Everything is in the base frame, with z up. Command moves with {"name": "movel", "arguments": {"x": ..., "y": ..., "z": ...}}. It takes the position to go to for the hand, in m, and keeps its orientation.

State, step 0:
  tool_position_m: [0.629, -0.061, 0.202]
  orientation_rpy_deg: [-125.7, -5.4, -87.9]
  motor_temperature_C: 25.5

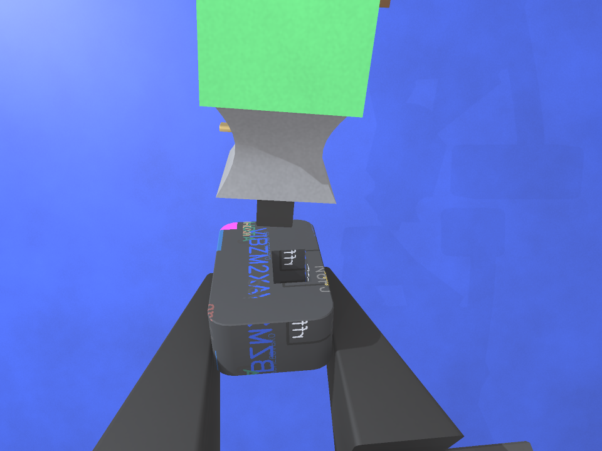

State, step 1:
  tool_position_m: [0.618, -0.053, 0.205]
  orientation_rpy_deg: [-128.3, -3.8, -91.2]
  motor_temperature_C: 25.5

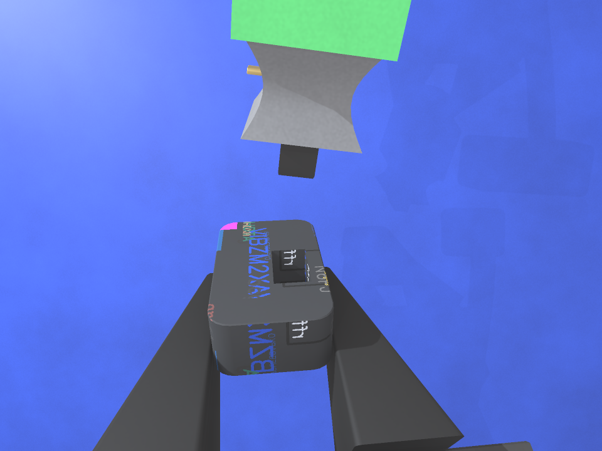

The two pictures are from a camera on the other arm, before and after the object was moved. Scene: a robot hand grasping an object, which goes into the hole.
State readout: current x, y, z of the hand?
[0.618, -0.053, 0.205]
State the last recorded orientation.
[-128.3, -3.8, -91.2]
